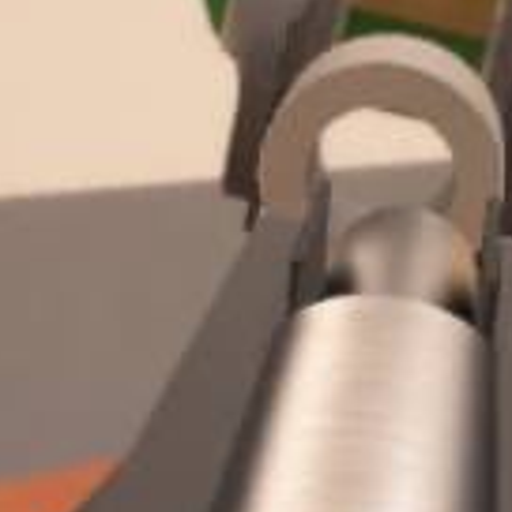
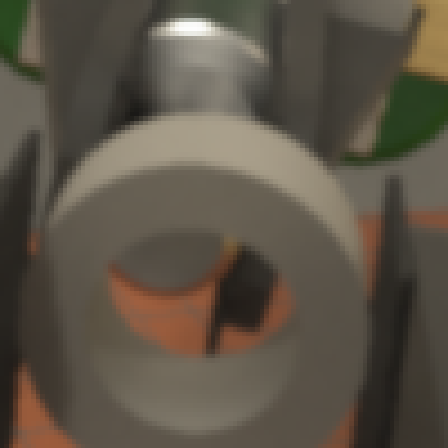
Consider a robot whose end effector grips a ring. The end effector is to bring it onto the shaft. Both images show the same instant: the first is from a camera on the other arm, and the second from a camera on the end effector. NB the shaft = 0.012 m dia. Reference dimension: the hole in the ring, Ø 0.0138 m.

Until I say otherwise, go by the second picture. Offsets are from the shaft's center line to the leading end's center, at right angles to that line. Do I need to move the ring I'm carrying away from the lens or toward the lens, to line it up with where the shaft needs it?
I need to move it away from the lens.
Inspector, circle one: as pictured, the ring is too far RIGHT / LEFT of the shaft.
Right
